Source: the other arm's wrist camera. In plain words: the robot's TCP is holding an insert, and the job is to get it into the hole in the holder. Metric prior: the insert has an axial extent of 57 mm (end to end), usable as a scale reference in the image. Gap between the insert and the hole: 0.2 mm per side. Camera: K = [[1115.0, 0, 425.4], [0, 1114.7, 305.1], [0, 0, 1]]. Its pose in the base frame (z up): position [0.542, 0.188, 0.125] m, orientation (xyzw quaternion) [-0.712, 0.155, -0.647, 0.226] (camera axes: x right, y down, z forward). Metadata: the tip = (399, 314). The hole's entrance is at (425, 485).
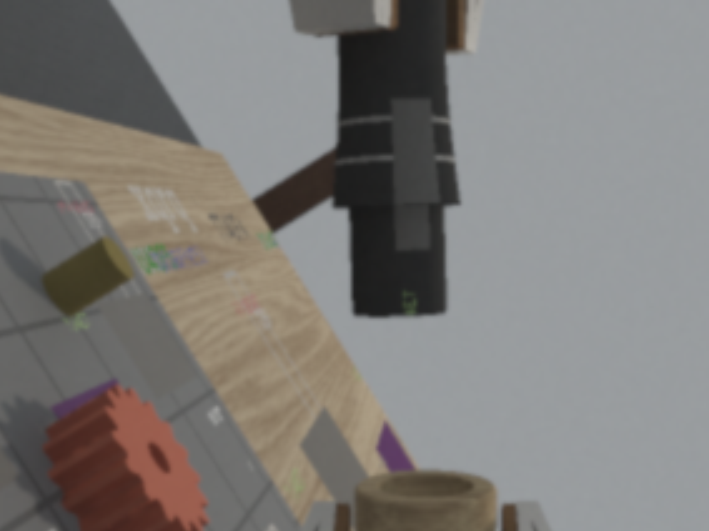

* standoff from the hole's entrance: 23.7 mm
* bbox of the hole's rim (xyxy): [377, 474, 474, 497]
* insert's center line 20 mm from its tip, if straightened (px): (399, 167)

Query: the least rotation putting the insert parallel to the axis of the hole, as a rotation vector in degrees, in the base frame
[2, -1, 2]
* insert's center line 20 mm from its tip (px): (395, 167)
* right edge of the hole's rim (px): (474, 485)

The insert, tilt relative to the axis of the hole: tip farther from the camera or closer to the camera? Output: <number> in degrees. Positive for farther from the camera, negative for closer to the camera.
-2
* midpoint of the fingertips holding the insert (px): (390, 43)

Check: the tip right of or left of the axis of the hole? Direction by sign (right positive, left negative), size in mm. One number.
-3.6

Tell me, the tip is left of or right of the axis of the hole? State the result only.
left
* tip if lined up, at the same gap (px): (425, 314)

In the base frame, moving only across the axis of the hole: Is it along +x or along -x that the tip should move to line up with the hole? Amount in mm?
0.3 mm +x

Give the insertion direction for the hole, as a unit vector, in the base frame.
[0.15, -0.84, -0.53]

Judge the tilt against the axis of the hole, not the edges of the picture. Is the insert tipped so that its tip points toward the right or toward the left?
Its tip points toward the right.

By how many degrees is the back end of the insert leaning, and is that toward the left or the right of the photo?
2°, toward the left.
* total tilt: 3 degrees
